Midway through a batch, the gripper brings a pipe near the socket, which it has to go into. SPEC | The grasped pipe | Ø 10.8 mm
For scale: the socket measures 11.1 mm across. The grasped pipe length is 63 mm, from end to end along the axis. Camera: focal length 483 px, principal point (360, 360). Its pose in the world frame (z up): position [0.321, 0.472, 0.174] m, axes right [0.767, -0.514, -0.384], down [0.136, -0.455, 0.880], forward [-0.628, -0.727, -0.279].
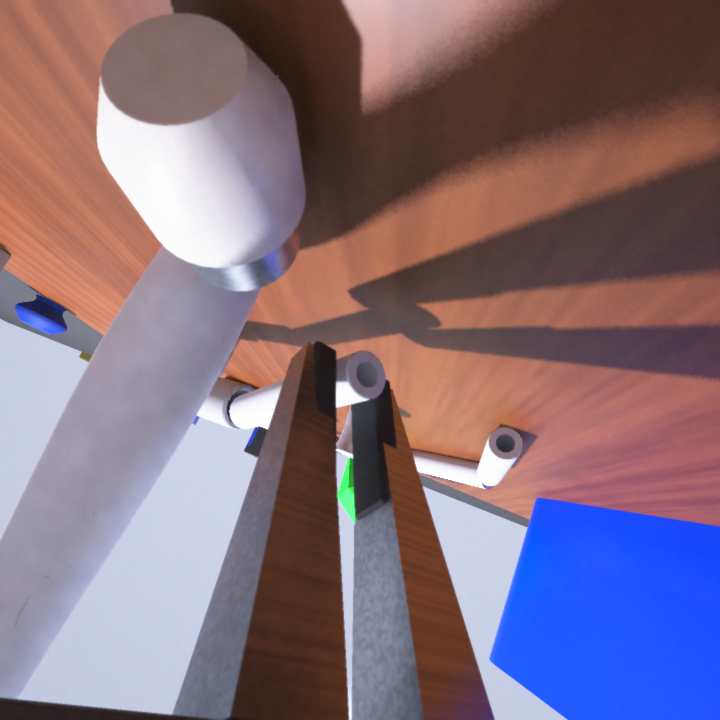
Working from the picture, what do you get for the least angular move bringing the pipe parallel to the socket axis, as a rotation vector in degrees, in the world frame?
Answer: [0, -12, -21]
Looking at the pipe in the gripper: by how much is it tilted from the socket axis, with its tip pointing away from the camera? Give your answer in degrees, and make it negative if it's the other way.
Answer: +19.0
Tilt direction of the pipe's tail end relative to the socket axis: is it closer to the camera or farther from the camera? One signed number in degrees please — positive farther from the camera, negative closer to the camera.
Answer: -19.0
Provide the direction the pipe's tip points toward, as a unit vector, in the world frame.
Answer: [-0.92, -0.35, 0.20]
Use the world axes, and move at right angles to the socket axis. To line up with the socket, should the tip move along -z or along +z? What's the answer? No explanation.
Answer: -z
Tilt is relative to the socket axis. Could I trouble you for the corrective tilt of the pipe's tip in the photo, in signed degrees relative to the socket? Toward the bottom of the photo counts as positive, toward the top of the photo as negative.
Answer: -14.5°
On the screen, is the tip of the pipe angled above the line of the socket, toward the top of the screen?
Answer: No
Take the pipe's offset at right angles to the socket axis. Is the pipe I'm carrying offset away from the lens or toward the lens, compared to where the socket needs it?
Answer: It's offset toward the lens.
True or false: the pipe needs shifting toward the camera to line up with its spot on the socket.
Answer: False
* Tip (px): (246, 411)
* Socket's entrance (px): (242, 407)
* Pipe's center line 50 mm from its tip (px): (334, 384)
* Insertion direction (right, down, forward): [-0.77, -0.14, 0.63]
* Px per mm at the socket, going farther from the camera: 2.5
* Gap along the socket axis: 3.3 mm
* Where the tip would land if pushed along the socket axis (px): (239, 409)
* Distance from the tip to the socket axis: 1.3 mm
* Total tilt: 23.7 degrees
